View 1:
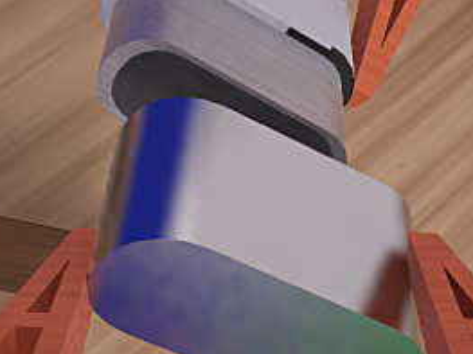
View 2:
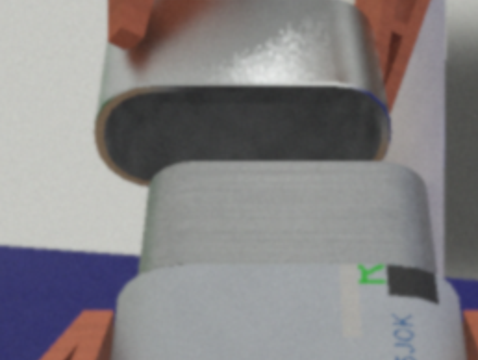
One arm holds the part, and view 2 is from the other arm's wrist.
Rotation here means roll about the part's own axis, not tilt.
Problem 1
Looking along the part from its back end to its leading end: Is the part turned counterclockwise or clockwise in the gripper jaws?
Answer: Clockwise

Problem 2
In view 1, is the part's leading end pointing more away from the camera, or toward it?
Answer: Away
